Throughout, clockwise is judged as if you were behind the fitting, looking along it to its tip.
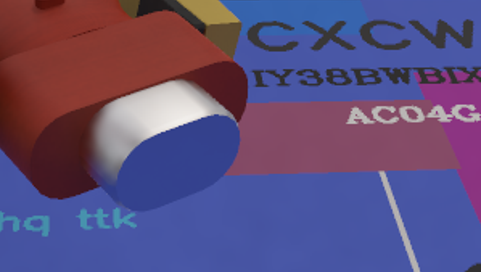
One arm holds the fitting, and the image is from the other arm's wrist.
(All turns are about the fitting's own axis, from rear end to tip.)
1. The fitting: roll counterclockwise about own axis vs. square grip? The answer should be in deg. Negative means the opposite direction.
-13
